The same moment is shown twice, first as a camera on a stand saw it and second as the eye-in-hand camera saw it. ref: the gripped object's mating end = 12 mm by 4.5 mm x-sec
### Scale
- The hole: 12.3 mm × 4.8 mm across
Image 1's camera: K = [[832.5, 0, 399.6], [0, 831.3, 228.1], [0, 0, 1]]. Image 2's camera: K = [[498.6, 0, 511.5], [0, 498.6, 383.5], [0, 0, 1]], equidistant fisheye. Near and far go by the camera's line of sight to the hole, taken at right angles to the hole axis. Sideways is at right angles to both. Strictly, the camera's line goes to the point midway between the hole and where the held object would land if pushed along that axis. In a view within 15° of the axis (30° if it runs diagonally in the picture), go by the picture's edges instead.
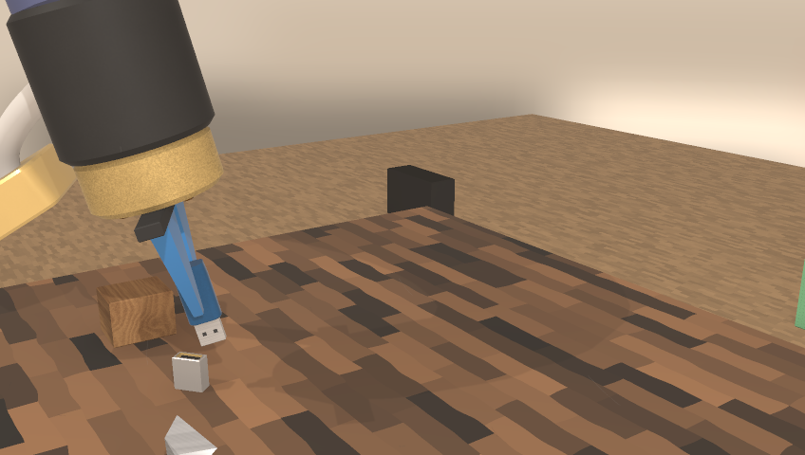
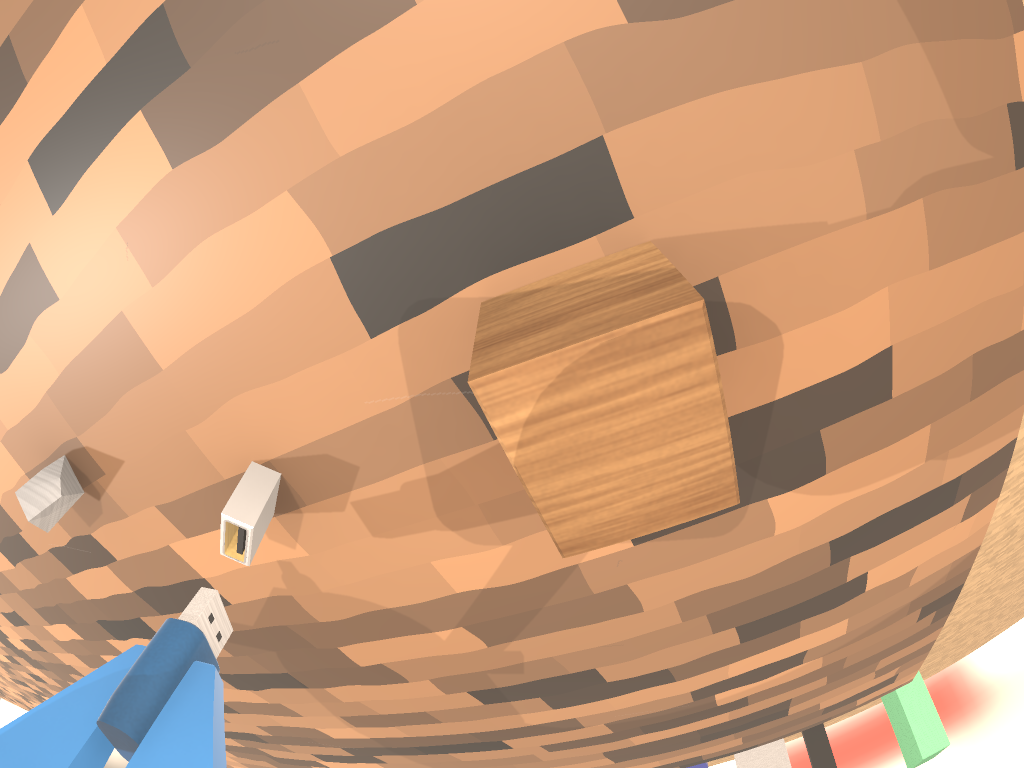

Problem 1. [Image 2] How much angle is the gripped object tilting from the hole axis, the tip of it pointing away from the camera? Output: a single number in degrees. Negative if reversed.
11.7

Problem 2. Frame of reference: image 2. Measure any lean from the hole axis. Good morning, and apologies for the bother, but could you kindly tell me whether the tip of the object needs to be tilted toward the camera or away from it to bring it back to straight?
Toward

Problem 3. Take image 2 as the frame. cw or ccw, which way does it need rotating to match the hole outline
cw

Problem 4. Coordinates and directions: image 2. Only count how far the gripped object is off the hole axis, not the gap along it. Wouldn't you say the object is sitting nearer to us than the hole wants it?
No

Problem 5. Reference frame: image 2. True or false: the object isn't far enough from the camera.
False
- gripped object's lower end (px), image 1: [214, 341]
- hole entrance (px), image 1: [189, 356]
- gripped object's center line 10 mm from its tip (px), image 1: [207, 322]
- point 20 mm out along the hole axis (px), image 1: [186, 317]
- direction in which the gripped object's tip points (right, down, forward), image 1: [0.24, 0.92, 0.31]
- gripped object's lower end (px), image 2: [217, 608]
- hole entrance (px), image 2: [235, 542]
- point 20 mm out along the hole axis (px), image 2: [197, 619]
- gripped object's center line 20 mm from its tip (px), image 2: [176, 672]
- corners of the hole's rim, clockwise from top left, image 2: [225, 520], [246, 530], [243, 562], [224, 553]
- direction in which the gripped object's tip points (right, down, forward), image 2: [-0.01, -0.29, 0.96]
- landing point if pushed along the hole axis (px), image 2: [232, 575]
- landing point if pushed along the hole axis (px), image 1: [215, 359]

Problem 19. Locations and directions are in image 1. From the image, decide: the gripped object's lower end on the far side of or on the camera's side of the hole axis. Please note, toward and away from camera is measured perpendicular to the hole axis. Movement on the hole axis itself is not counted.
camera's side

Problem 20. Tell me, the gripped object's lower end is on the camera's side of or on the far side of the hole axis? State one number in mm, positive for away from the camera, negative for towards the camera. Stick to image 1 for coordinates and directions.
-7.0
